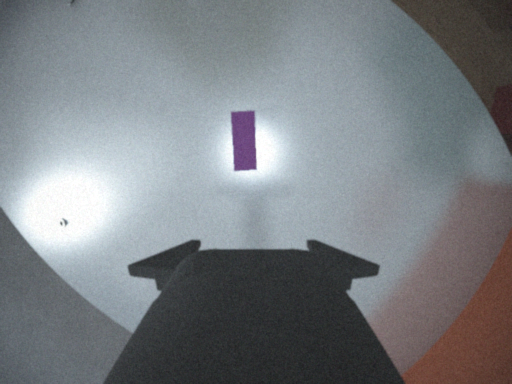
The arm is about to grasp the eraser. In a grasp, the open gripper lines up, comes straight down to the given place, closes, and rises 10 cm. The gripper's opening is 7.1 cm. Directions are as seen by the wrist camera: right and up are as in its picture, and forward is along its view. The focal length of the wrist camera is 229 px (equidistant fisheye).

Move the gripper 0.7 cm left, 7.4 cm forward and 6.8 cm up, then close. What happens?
It's held firmly, and lifts cleanly.

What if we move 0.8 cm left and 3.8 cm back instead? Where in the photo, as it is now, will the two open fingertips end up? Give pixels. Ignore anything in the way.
(170, 256) and (307, 258)

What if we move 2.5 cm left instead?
(166, 240) and (268, 243)

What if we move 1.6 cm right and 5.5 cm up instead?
(223, 160) and (329, 161)

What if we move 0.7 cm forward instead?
(203, 240) and (304, 240)

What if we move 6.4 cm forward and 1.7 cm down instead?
(217, 245) and (291, 245)

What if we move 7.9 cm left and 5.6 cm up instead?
(104, 163) and (189, 159)
